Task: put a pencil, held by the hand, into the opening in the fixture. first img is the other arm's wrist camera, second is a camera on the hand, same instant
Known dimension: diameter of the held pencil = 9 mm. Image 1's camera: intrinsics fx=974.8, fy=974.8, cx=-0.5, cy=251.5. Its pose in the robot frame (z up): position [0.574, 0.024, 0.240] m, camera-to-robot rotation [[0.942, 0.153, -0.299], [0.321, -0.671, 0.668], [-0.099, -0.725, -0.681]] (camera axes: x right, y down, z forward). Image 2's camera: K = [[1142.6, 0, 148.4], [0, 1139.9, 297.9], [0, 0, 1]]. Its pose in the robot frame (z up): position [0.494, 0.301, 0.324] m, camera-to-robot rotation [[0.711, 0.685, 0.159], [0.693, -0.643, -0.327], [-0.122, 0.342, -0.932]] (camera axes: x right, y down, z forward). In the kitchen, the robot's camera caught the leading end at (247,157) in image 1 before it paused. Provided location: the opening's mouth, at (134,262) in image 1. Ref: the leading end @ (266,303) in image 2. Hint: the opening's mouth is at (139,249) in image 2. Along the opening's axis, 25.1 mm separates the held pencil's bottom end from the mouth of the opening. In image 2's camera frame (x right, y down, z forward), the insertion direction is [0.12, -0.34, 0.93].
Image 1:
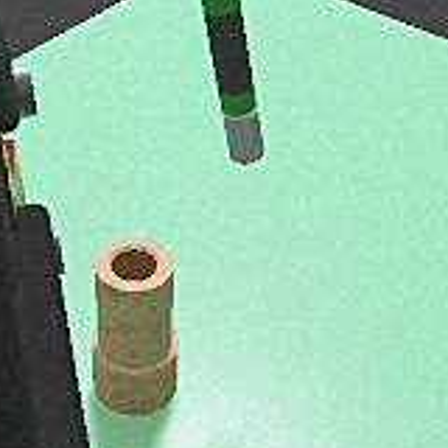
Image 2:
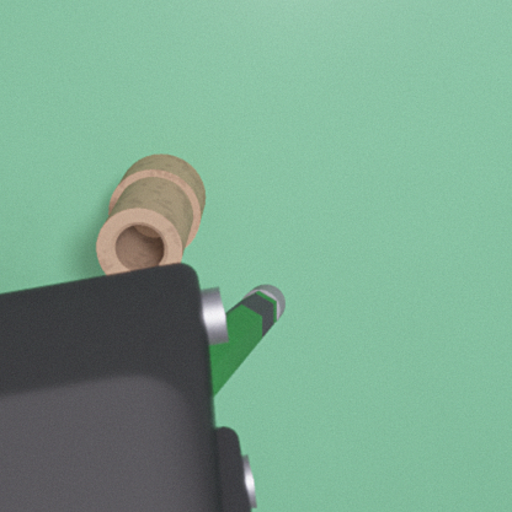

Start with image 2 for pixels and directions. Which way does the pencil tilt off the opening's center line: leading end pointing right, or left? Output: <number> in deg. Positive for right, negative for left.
8.3

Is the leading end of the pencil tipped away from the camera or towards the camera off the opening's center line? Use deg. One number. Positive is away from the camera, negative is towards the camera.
12.1

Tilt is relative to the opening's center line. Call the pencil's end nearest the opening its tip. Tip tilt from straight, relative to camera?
12.1° away from the camera.
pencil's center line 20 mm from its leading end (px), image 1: (236,90)
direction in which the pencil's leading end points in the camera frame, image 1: [0.28, 0.80, 0.52]
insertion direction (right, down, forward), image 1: [0.10, 0.73, 0.68]
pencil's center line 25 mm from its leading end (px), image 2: (252,316)
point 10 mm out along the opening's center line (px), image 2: (133,262)
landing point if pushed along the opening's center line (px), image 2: (269,268)
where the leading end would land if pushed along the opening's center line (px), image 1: (241,228)

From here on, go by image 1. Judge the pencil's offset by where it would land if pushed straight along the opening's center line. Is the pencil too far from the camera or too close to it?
Too far from the camera, by 15.9 mm.
